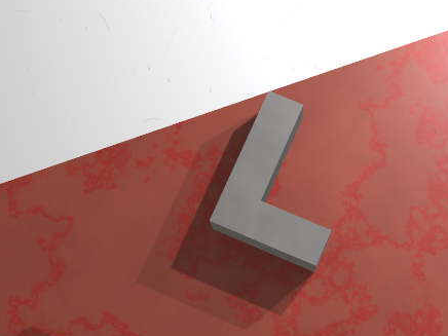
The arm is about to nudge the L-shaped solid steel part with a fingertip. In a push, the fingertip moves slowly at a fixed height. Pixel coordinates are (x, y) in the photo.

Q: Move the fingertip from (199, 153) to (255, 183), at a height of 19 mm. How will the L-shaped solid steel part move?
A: It slides along with almost no turn.
